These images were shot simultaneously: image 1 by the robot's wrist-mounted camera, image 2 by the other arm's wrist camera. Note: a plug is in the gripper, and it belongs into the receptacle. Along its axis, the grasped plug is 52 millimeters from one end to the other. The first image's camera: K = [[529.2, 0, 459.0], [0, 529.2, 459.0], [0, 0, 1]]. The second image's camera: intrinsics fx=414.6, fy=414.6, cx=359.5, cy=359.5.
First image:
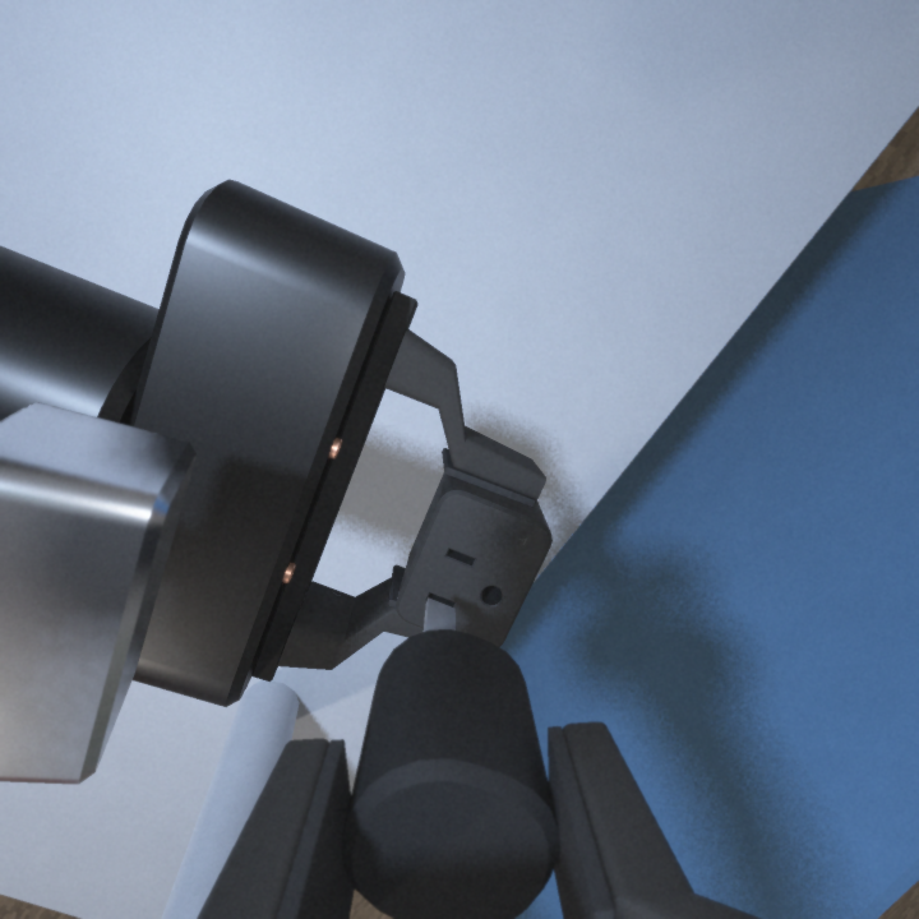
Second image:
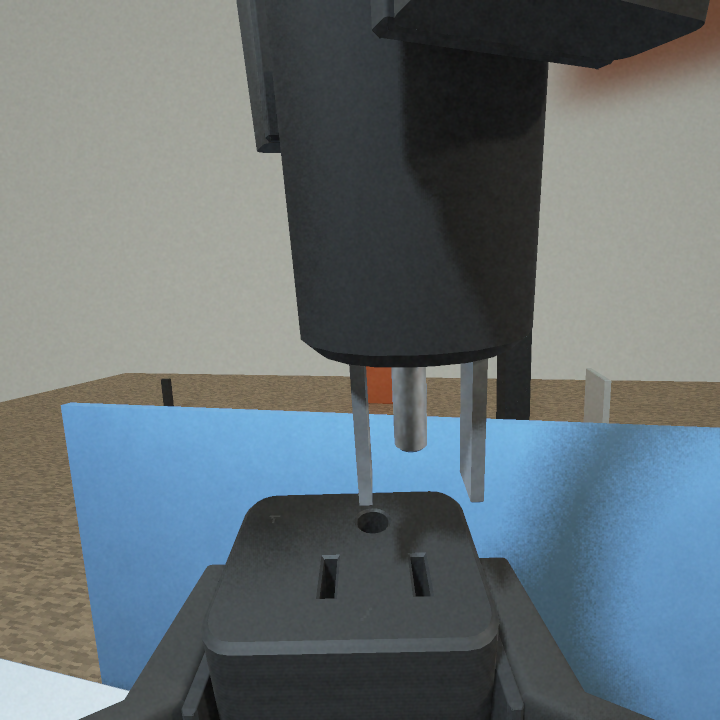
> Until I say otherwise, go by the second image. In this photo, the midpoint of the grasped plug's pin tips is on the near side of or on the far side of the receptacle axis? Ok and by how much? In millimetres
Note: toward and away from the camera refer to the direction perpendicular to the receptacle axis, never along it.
1.9 mm to the near side
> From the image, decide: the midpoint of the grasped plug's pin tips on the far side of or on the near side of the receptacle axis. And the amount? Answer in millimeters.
1.9 mm to the near side
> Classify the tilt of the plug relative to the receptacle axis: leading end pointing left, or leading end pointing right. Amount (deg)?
1.3 degrees right
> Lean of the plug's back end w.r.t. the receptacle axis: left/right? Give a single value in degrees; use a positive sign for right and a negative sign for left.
-1.3
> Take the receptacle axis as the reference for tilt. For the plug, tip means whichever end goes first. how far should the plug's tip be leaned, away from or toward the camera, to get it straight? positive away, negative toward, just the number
+1.6°
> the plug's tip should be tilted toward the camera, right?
no
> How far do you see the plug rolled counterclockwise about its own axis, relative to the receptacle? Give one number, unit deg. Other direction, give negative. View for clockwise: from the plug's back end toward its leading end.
-1.3
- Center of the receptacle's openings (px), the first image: (470, 587)
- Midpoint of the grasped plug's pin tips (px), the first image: (450, 637)
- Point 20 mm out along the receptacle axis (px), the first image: (470, 631)
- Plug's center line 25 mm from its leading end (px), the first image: (450, 715)
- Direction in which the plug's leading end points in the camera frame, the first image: [-0.02, -0.21, 0.98]
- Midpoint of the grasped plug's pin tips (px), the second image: (414, 467)
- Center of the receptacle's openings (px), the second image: (373, 547)
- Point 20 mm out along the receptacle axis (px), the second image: (369, 428)
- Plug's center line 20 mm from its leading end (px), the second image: (410, 320)
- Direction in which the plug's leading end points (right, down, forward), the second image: [0.06, 0.96, 0.29]
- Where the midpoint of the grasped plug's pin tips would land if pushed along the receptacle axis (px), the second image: (414, 557)
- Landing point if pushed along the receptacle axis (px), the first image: (452, 604)
